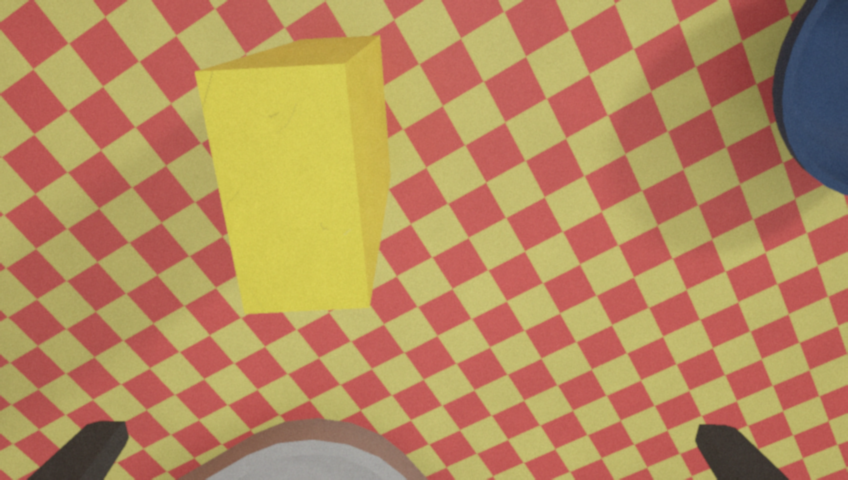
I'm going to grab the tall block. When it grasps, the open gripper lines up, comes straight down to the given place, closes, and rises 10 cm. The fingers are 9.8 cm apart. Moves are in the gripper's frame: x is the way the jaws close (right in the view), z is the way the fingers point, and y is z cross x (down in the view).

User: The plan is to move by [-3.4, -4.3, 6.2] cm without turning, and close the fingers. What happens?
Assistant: It's held firmly, and lifts cleanly.
